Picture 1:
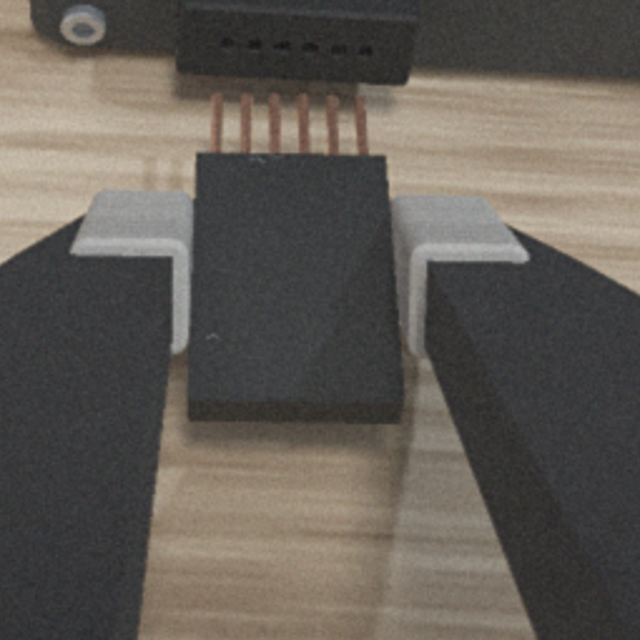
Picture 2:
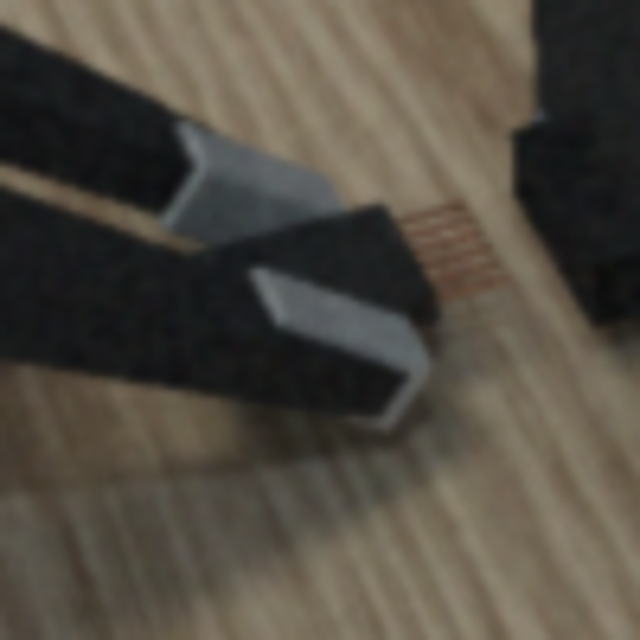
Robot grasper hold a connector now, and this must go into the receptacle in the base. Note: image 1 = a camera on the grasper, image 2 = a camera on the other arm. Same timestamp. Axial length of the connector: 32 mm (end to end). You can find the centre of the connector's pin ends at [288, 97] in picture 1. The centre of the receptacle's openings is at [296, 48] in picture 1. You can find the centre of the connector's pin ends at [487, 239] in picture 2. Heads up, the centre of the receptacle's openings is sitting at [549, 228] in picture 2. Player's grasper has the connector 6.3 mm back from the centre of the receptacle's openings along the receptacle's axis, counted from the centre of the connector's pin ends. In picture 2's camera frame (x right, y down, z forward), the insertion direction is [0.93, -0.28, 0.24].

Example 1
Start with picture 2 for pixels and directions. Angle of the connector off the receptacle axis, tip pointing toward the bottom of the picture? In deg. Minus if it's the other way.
0
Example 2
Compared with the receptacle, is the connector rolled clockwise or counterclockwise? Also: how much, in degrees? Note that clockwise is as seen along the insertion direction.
3° counterclockwise
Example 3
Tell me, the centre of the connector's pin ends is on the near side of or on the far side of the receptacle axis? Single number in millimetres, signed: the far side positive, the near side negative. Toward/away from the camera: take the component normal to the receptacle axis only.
0.6
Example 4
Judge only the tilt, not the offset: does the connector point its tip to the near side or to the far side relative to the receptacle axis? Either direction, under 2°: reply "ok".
ok
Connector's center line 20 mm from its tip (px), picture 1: [292, 280]
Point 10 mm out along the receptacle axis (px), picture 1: [299, 129]
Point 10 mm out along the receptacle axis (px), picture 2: [454, 255]
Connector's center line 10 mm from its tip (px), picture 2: [391, 266]
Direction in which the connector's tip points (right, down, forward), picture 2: [0.93, -0.28, 0.24]
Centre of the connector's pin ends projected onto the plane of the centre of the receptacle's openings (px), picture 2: [546, 223]
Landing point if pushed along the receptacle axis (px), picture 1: [287, 47]
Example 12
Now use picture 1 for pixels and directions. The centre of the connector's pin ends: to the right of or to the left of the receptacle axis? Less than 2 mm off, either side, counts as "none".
none
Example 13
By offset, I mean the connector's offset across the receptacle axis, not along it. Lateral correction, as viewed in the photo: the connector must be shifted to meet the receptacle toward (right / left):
Right
